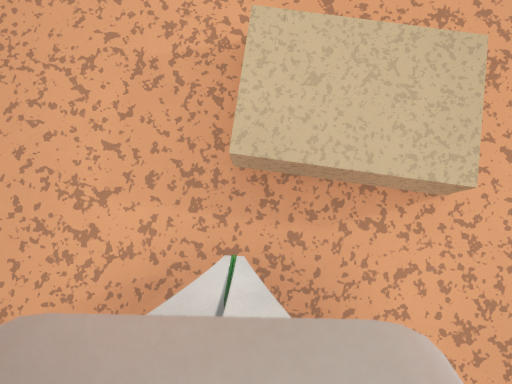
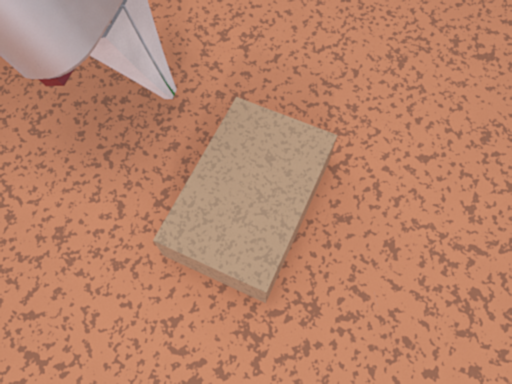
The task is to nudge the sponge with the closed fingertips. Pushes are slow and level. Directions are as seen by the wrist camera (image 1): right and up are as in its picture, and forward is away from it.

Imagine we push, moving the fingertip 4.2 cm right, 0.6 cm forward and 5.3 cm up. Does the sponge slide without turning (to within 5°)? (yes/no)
yes

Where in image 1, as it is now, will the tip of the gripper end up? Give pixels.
[335, 131]

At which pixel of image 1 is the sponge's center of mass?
[352, 104]
